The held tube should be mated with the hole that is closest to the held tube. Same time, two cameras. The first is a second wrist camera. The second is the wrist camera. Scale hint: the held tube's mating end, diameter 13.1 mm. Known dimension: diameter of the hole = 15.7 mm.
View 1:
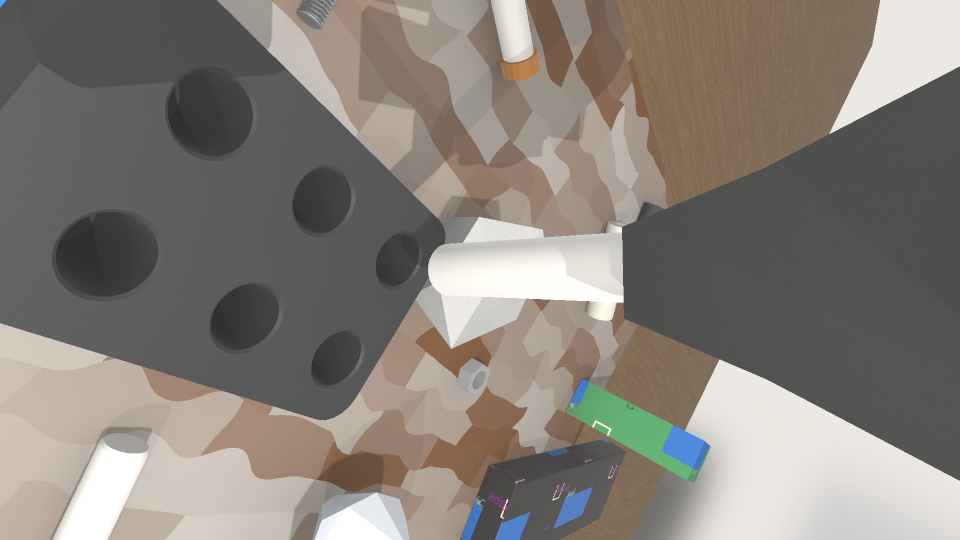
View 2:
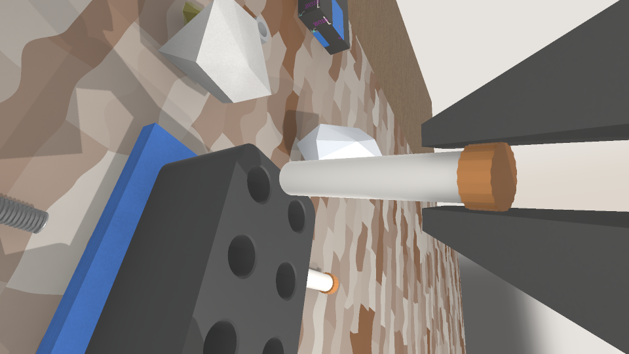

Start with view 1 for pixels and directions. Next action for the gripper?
Tilt the held tube's back end 15° down in the image and 15° farther from the camera, pivoting on its tip. Move the held tube 0.0029 m down in the image and 0.0013 m farther from the camera. Then guide it straight in.
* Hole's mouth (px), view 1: (399, 260)
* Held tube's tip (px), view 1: (446, 269)
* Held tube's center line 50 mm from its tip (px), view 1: (613, 267)
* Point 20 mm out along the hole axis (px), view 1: (452, 284)
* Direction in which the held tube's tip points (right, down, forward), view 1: [-0.68, 0.01, 0.73]
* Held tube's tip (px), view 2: (291, 178)
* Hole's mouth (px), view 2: (260, 184)
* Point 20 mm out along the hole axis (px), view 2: (301, 176)
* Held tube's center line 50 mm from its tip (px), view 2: (401, 177)
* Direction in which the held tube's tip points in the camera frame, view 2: [-0.68, 0.01, 0.73]
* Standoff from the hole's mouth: 0.0173 m
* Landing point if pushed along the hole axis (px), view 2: (255, 184)
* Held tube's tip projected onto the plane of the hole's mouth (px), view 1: (401, 249)

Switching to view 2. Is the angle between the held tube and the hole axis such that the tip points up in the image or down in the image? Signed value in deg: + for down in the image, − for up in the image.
-6

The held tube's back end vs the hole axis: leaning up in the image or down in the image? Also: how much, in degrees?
Down, 6°
